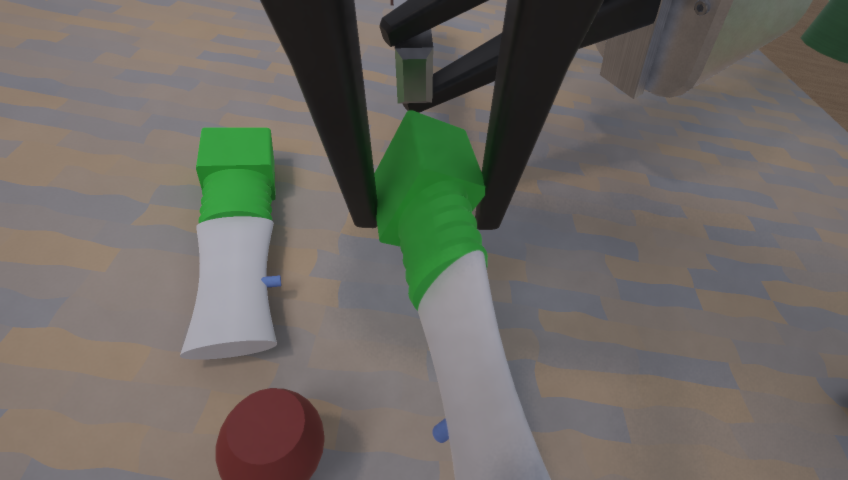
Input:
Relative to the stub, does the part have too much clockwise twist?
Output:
Yes.
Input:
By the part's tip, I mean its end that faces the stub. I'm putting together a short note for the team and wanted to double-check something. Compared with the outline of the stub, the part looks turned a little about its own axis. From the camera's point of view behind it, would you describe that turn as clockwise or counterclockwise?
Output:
Clockwise
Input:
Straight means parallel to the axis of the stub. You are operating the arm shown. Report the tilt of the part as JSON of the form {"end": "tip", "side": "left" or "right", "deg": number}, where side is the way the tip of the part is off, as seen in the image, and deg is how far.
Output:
{"end": "tip", "side": "left", "deg": 7}
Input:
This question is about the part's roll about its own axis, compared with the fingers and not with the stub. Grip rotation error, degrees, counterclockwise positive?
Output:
-27°
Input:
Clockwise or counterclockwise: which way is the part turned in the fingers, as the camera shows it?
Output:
clockwise
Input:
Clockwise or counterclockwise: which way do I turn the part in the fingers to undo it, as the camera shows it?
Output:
counterclockwise
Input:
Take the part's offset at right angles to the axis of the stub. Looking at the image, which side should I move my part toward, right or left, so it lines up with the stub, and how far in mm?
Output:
Right, 1 mm
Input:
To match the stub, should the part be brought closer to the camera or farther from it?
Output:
Closer
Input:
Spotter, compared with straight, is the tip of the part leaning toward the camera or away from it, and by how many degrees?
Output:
Away from the camera, 4°
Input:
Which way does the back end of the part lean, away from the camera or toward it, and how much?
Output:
Toward the camera, 4 degrees.
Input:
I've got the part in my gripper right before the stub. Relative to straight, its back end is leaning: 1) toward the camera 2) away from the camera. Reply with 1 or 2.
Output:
1
